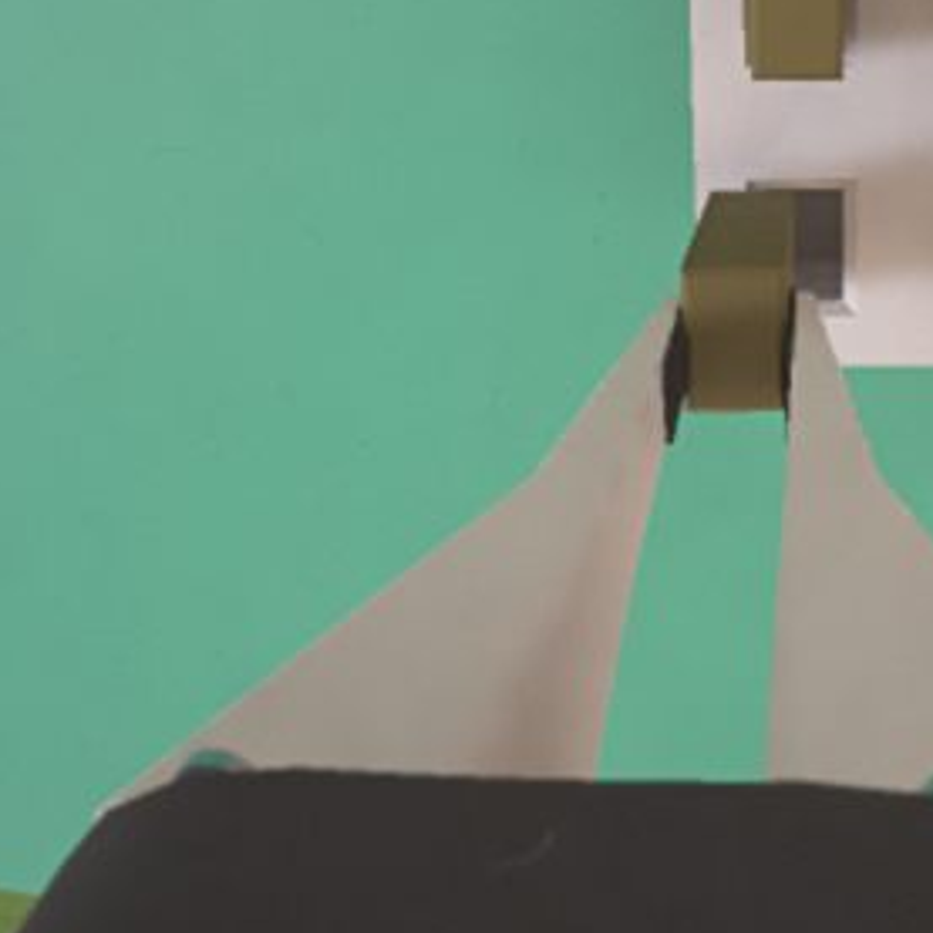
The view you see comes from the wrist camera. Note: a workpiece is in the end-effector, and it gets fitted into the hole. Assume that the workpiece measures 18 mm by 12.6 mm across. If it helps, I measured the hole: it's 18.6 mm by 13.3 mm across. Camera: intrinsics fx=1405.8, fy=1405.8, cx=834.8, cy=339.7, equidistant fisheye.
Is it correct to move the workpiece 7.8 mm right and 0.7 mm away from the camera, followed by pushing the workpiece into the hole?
No. Swing the workpiece's rear end 3 degrees away from the camera, pivoting on its tip. Then make that move, and push it straight in.

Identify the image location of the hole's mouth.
[802, 248]

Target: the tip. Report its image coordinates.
[753, 245]

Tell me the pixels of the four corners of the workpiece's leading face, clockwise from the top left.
[717, 195], [786, 194], [788, 294], [720, 296]

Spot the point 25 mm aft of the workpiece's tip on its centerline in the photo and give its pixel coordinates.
[745, 285]

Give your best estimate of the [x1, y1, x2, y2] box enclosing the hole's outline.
[759, 191, 844, 305]

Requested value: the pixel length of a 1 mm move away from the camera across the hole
6.1

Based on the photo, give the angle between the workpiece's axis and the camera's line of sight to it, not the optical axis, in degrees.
13

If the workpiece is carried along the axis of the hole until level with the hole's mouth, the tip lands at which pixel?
[754, 239]

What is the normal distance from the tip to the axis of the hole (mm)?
7.8
